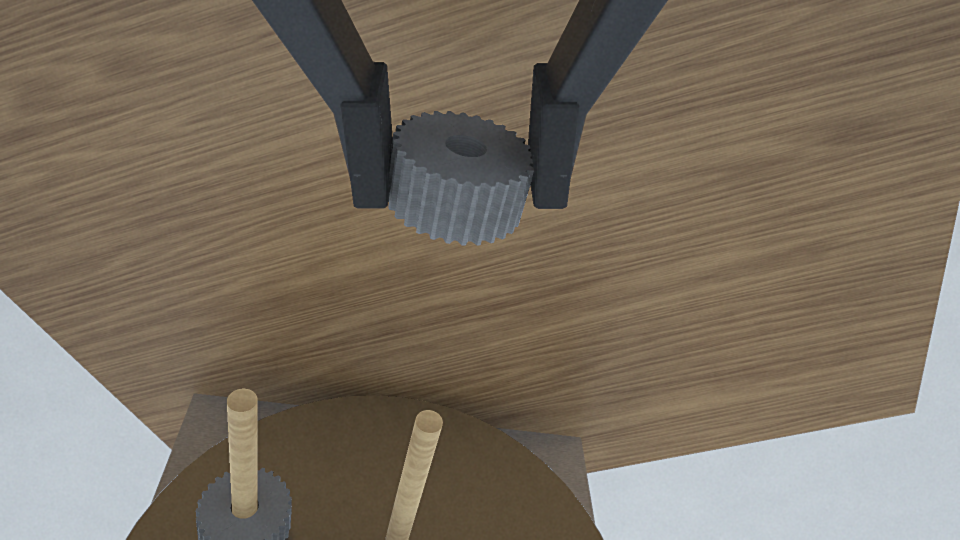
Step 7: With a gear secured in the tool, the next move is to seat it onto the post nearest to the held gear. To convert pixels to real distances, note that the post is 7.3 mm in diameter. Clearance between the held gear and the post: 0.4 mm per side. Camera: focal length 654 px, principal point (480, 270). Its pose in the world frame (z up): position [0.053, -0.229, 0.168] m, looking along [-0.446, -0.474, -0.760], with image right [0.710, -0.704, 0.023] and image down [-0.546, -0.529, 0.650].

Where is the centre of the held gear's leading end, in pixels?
(454, 202)
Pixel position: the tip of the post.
(429, 421)
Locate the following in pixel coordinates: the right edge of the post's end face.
(442, 424)
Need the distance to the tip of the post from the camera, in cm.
17.7 cm
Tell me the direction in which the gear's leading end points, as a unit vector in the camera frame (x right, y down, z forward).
[-0.20, 0.76, 0.62]
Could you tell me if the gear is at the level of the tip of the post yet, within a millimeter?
No
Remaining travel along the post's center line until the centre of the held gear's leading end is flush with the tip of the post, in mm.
67.7 mm
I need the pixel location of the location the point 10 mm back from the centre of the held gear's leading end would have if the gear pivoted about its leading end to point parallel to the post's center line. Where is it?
(463, 160)
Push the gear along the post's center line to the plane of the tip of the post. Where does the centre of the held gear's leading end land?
(405, 410)
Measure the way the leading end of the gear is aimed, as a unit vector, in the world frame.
[-0.83, -0.56, 0.02]
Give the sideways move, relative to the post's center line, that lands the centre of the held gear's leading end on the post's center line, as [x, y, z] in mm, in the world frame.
[3.5, -5.4, 2.7]
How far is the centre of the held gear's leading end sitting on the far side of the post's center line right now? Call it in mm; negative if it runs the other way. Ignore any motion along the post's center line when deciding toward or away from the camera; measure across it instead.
1.7
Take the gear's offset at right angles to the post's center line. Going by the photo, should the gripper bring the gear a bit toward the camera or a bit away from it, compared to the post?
A bit toward the camera, 1.7 mm.
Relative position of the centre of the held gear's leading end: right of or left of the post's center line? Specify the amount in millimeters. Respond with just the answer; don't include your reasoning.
Left, 6.8 mm
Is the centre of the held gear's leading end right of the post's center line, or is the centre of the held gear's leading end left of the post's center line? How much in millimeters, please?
Left, 6.8 mm
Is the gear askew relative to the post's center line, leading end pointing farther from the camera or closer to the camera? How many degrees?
Closer, 0.9°
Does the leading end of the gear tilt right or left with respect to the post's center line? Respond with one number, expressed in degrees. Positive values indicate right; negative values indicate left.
1.1
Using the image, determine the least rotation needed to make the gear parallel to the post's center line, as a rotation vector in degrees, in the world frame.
[1, -1, -1]
